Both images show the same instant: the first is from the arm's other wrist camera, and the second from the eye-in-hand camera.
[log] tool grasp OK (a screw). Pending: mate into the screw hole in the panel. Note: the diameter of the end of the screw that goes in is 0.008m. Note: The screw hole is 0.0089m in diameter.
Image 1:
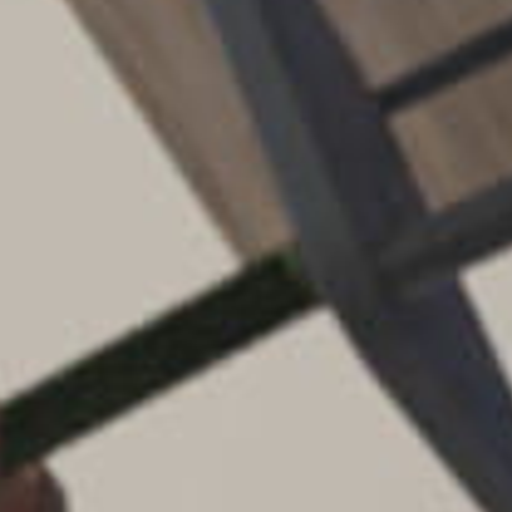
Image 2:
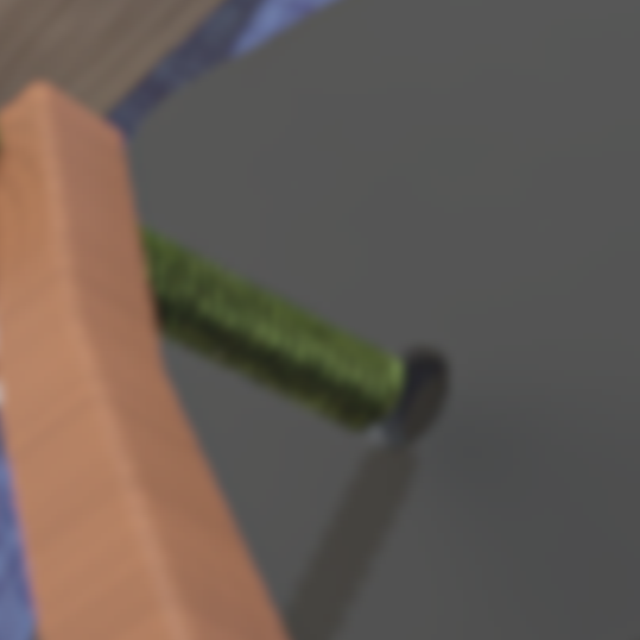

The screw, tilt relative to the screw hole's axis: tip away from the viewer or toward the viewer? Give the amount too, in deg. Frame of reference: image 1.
toward, 2°
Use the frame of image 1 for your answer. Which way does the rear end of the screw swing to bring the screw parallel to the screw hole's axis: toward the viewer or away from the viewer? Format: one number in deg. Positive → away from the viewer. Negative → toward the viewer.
-2
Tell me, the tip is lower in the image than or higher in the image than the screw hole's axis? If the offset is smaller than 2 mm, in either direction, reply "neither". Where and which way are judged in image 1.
neither
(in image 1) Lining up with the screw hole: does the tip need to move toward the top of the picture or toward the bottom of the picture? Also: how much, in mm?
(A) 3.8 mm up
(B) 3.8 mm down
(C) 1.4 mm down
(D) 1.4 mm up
D
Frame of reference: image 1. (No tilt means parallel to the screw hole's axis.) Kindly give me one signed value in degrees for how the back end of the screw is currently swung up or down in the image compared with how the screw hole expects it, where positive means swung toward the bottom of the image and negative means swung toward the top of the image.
+3°
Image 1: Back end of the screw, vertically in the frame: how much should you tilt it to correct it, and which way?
3°, up
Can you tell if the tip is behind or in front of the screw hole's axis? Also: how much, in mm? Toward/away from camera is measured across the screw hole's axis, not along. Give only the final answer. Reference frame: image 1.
in front, 2.0 mm
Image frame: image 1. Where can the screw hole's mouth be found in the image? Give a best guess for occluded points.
[353, 234]
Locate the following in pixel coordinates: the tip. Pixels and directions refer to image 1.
[310, 272]
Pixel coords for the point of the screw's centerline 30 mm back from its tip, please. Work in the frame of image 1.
[48, 415]
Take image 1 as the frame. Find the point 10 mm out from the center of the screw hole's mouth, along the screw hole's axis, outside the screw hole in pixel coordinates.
[258, 281]
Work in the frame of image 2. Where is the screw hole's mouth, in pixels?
[407, 396]
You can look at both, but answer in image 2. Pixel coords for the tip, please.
[372, 393]
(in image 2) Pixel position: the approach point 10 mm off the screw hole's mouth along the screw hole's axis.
[324, 348]
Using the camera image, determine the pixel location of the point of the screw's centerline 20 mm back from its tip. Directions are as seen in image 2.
[189, 300]
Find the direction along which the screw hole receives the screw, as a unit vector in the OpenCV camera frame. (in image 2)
[0.79, 0.49, 0.36]
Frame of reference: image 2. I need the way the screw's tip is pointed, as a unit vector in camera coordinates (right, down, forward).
[0.83, 0.45, 0.33]
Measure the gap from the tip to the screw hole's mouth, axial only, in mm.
4.9 mm
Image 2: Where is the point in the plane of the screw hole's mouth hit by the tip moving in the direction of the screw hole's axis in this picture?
[412, 417]
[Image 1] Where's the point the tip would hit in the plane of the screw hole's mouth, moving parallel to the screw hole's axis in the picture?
[357, 249]
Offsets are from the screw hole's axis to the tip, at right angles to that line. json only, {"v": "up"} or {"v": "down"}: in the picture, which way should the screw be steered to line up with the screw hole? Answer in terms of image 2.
{"v": "up"}
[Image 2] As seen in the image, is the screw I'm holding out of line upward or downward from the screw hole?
downward
